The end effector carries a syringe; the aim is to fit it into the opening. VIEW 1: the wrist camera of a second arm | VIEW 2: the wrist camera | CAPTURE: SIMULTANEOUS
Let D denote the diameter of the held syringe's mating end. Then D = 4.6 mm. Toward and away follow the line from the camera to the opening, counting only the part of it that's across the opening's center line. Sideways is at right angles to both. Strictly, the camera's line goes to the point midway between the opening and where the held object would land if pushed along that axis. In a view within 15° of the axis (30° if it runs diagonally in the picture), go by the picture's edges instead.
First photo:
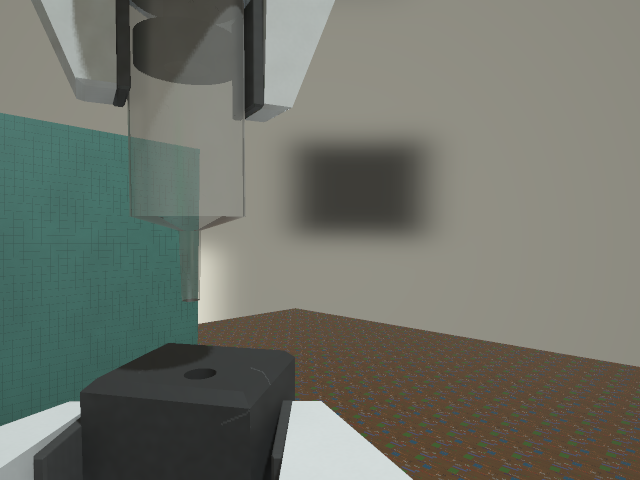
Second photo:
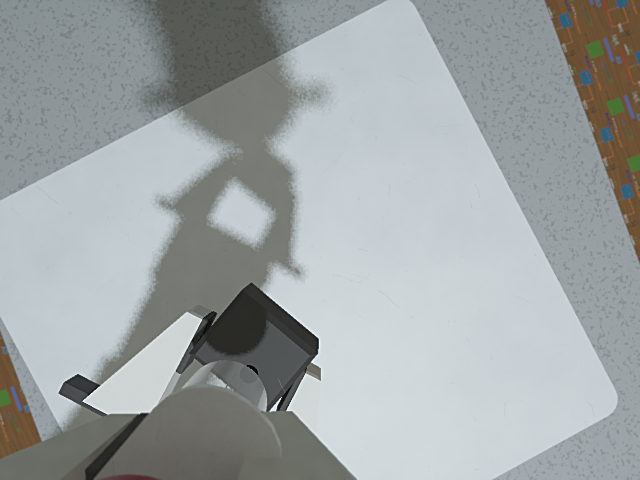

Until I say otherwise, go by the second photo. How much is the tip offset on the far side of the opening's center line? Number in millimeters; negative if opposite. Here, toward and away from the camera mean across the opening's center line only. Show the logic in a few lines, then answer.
The second photo: tip at (237, 379), opening at (249, 374)
The first photo: tip at (190, 300), opening at (200, 373)
Let g be the gap along the axis, d the offset away from the second photo's camera, and s the offset to the right in the second photo
s ≈ -2.6 mm
In the second photo it looks 2.8 mm out along the axis: 0.36 g + 0.93 d + 0.02 s = 2.8
In the first photo it looks 15.4 mm out along the axis: 0.94 g - 0.32 d - 0.09 s = 15.4
Solving: g = 15.2 mm, d = -2.8 mm
Answer: -2.8
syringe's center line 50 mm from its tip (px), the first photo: (187, 64)
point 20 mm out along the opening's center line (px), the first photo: (199, 279)
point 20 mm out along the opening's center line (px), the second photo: (238, 395)
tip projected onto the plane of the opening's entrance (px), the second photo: (246, 364)
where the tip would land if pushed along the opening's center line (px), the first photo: (191, 369)
